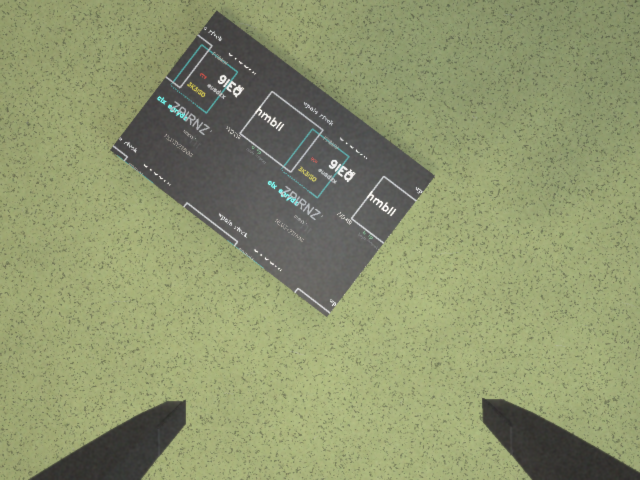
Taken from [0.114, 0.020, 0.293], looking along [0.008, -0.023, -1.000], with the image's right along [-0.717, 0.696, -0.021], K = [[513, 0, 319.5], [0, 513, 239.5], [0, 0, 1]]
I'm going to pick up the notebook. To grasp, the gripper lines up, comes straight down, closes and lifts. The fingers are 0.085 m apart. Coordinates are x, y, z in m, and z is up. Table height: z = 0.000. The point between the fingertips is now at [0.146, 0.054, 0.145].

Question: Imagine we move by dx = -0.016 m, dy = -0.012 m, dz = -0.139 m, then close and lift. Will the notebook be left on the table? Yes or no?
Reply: Yes
